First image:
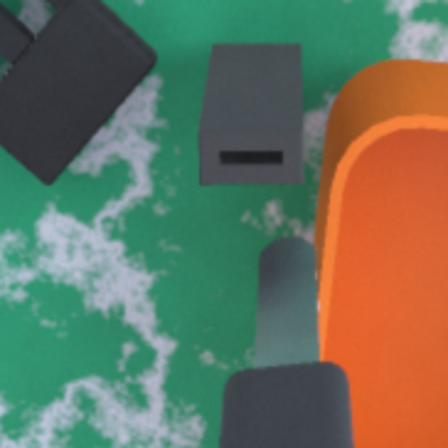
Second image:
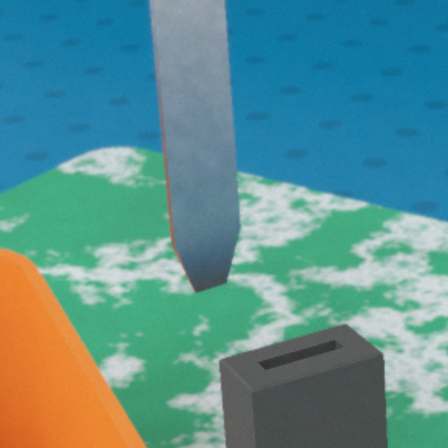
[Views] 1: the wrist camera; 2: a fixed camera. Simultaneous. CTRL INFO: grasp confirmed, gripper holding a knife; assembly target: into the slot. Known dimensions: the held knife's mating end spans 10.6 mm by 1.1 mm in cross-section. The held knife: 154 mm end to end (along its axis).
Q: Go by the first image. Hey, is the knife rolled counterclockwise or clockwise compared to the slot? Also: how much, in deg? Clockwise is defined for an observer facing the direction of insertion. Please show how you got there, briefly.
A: Across its tip, its midline runs from [274, 240] to [300, 237]
Matched to the slot, that would run from [274, 238] to [301, 238]
So it's rolled about 6° counterclockwise
=> 6 degrees counterclockwise
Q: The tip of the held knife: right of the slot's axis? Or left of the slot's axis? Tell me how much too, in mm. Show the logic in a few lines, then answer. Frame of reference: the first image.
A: Tip at [287, 238], slot at [251, 158]
Gap along the axis ≈ 6.5 mm
Pushed straight in, it lands at [287, 227]
Its miss has a component of 38.3 px right
Scale that way ≈ 5.18 px/mm
Offset = 38.3 / 5.18 = 7.4 mm
=> 7.4 mm right
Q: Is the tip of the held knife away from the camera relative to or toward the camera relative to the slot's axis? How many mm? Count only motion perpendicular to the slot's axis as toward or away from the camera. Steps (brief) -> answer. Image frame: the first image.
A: The first image: tip at [287, 238], slot at [251, 158]
The second image: tip at [210, 287], slot at [300, 354]
Let g be the gap along the axis, d the offset away from the first image's camera, and s the offset to the right in the first image
s ≈ 7.4 mm
In the first image it looks 14.2 mm out along the axis: 0.28 g + 0.96 d - 0.04 s = 14.2
In the second image it looks 10.1 mm out along the axis: 0.88 g + 0.43 d - 0.19 s = 10.1
Solving: g = 6.6 mm, d = 13.2 mm
=> 13.2 mm away
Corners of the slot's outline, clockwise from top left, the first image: [219, 151], [282, 151], [283, 164], [219, 164]
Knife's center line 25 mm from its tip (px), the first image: [287, 286]
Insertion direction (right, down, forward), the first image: [0.01, -0.54, 0.84]
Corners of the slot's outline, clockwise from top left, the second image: [257, 362], [335, 339], [344, 347], [265, 369]
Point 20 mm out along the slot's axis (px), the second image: [292, 221]
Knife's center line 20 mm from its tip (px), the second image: [199, 155]
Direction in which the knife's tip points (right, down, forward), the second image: [0.07, 0.92, 0.39]
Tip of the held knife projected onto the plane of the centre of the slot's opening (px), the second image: [213, 328]
